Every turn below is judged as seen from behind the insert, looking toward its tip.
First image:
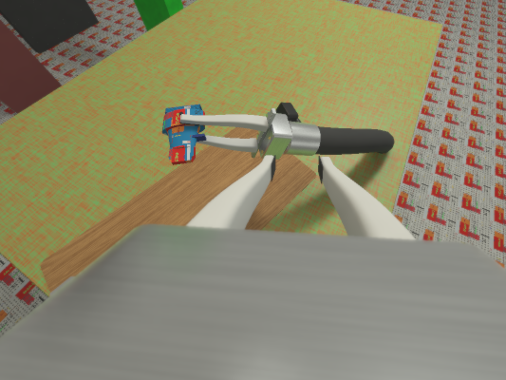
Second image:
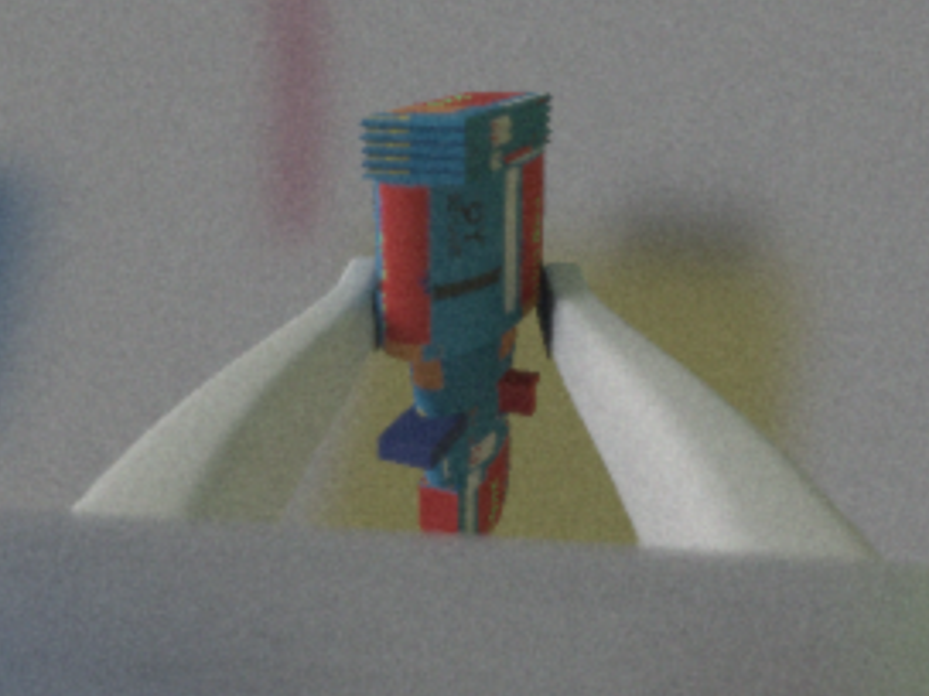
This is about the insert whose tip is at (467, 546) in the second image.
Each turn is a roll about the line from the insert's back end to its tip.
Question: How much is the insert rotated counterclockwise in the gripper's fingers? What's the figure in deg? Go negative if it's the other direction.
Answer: -20.9
